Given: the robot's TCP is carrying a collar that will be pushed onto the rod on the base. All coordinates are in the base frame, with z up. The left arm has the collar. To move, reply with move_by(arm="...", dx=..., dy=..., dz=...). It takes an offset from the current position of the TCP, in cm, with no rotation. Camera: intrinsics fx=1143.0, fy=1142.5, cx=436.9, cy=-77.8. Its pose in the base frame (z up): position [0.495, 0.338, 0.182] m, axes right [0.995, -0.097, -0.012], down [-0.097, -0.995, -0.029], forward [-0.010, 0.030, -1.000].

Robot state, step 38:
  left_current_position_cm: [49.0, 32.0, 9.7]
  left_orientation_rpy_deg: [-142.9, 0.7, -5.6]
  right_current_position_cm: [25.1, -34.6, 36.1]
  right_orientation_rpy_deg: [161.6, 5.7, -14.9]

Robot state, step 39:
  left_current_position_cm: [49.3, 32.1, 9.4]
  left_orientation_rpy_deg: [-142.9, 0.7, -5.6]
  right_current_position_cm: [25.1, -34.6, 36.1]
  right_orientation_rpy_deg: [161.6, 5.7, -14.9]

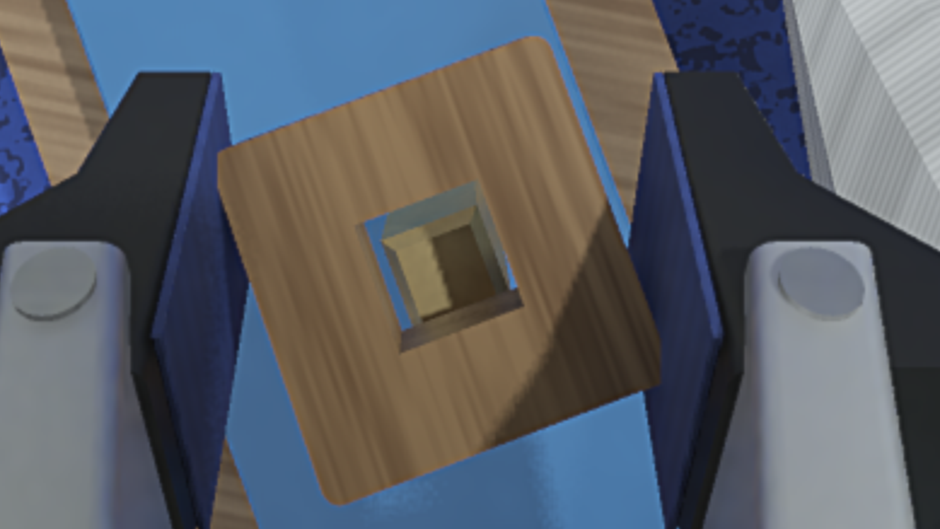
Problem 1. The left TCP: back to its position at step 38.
move_by(arm="left", dx=-0.3, dy=-0.1, dz=0.3)

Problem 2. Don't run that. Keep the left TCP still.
move_by(arm="left", dx=0.0, dy=0.0, dz=0.0)

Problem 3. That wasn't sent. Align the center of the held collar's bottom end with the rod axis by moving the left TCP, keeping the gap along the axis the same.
move_by(arm="left", dx=0.0, dy=-0.3, dz=0.0)
